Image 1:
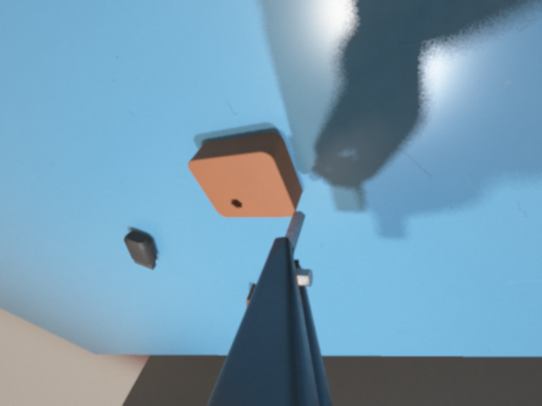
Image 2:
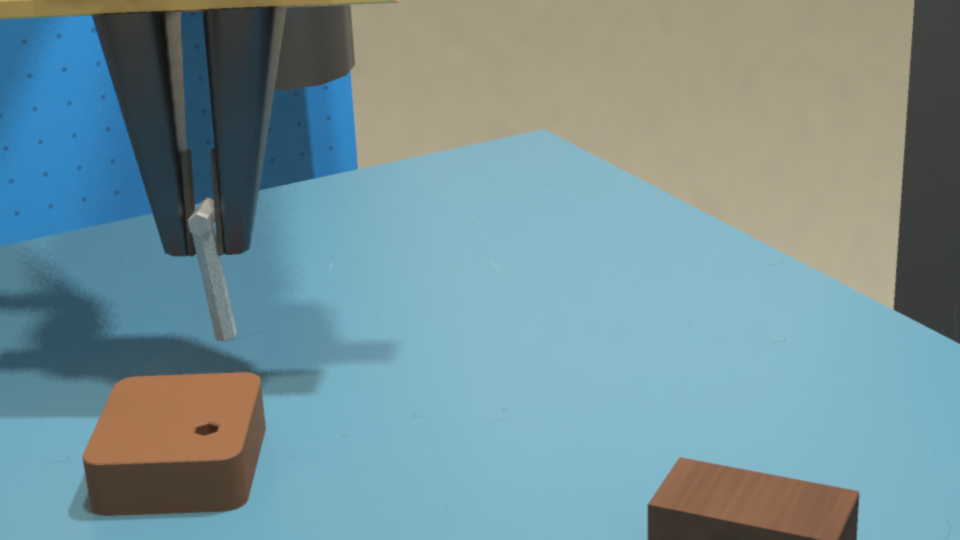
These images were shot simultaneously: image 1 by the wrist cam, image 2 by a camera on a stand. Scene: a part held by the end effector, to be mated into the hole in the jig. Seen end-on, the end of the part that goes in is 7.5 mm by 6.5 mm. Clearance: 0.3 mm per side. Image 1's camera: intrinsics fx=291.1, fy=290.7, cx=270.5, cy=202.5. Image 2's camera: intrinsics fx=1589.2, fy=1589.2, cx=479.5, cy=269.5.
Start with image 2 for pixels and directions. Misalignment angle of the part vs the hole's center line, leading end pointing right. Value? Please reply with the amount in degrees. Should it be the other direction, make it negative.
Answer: 5
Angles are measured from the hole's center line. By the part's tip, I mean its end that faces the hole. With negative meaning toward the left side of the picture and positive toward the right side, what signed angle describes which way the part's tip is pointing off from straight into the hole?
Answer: +5°
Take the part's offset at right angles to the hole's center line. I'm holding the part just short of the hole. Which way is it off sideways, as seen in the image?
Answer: Right.
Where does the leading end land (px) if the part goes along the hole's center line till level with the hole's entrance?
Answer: [229, 363]
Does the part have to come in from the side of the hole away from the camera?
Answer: Yes
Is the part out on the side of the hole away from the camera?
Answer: Yes
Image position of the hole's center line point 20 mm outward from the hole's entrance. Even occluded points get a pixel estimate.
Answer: [198, 370]
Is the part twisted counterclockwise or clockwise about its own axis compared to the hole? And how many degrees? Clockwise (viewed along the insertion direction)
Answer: clockwise, 2°
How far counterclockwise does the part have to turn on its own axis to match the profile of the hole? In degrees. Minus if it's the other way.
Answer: 2
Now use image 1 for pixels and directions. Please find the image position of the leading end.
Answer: [299, 215]
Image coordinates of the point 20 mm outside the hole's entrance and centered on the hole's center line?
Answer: [223, 227]
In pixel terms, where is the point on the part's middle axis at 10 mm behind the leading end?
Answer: [294, 227]
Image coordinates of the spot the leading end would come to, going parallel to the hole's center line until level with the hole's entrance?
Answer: [303, 202]
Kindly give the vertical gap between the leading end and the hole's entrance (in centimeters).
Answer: 1.0 cm
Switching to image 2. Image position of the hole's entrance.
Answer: [206, 428]
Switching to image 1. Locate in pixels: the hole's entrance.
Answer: [236, 203]
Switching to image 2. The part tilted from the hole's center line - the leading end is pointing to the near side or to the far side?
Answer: near side
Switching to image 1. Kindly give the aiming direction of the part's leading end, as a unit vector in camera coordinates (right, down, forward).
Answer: [0.29, -0.62, 0.73]
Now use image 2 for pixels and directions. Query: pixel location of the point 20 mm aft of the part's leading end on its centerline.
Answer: [214, 281]
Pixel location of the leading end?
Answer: [226, 337]
